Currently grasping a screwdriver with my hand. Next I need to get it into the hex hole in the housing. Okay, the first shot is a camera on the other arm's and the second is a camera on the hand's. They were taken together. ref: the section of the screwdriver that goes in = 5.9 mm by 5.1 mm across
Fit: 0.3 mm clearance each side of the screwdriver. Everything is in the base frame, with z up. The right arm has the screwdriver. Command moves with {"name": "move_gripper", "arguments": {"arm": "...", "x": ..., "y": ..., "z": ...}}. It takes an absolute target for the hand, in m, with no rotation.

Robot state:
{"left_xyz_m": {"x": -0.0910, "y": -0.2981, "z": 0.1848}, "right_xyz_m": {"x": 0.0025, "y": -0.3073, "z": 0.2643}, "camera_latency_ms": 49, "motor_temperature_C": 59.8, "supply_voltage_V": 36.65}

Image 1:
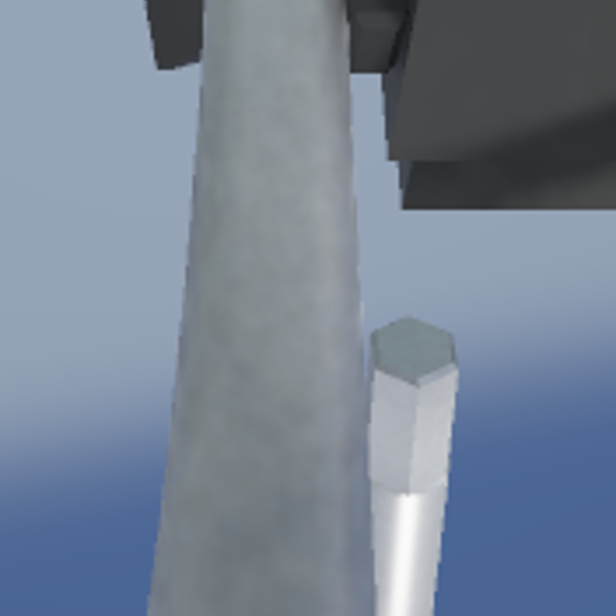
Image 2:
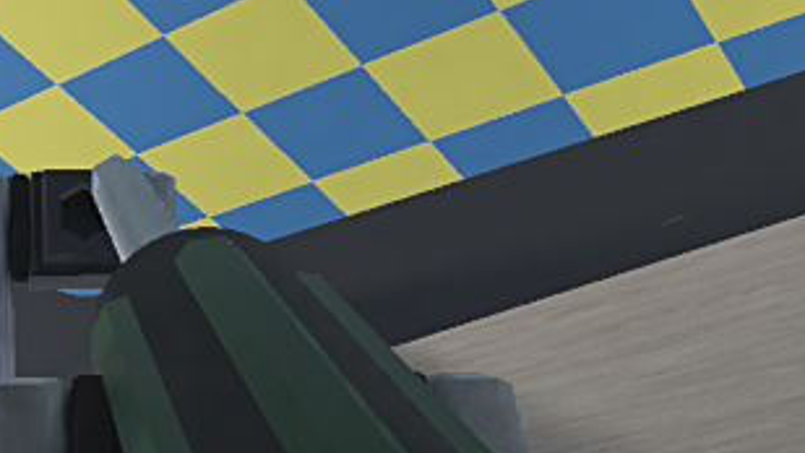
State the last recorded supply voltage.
36.65 V
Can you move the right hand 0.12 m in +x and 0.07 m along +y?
{"name": "move_gripper", "arguments": {"arm": "right", "x": 0.1225, "y": -0.2373, "z": 0.2643}}
